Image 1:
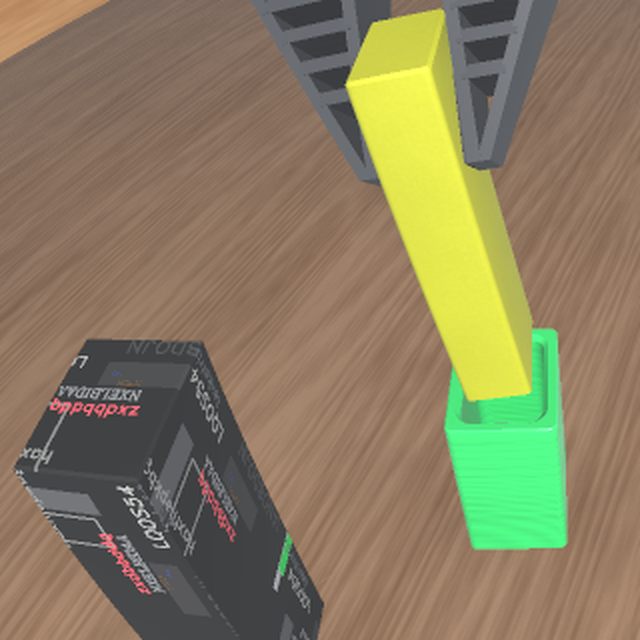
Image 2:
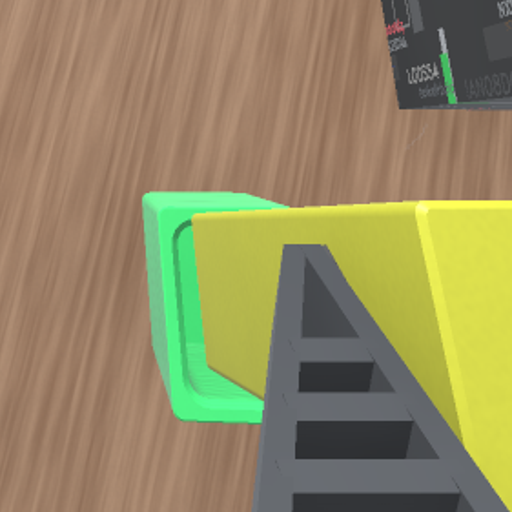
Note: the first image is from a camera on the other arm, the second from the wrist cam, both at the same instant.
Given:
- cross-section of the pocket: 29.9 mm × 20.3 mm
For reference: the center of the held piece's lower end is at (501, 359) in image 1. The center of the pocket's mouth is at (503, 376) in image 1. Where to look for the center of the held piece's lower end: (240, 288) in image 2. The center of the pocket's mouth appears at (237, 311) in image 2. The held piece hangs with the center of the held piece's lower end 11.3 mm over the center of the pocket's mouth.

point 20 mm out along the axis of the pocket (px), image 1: (495, 317)
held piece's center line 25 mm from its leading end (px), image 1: (475, 284)
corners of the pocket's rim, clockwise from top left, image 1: (468, 338), (543, 336), (542, 418), (458, 420)
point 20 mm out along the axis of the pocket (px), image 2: (258, 334)
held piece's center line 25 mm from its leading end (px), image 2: (289, 300)
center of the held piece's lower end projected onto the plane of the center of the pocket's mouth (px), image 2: (230, 279)
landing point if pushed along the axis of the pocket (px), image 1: (505, 392)

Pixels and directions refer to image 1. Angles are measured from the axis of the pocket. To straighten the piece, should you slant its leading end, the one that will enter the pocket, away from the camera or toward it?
toward

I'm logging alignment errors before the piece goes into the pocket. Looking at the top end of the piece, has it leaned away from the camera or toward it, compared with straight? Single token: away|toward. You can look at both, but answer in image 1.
toward

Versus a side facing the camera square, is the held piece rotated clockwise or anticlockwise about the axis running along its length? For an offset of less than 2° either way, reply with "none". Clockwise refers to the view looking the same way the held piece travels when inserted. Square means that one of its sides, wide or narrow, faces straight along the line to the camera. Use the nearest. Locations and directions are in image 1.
clockwise

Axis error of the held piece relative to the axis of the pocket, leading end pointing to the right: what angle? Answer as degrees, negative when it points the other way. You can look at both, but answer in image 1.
8

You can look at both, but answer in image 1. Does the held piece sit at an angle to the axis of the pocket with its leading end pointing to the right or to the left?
right

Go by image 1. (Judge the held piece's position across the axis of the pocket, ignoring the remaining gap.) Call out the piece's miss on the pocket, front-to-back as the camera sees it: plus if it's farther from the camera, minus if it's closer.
-5.6 mm

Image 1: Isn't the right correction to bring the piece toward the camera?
No

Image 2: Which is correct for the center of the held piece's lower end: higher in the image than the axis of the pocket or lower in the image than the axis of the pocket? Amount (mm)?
5.5 mm higher

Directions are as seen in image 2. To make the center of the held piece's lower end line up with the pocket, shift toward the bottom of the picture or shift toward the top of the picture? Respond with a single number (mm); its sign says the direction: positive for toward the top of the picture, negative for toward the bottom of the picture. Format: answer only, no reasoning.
-5.5
